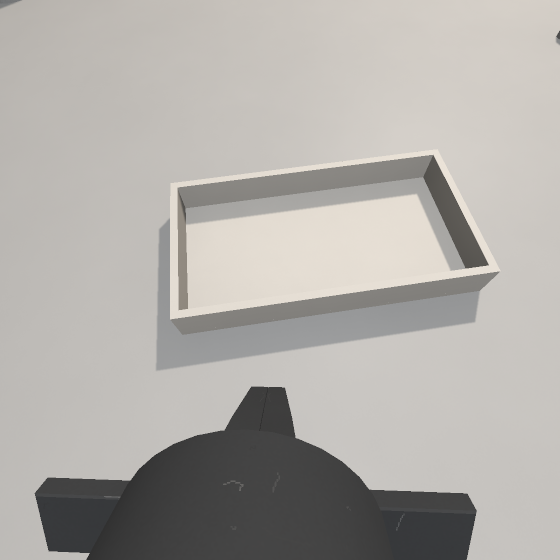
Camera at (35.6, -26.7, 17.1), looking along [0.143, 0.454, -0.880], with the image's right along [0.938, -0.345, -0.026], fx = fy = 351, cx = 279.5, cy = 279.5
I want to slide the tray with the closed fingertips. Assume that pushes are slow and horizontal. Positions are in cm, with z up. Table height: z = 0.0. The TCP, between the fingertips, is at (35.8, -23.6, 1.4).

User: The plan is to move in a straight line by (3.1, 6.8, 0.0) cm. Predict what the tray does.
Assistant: It slides, and turns clockwise by about 15° (seen from above).
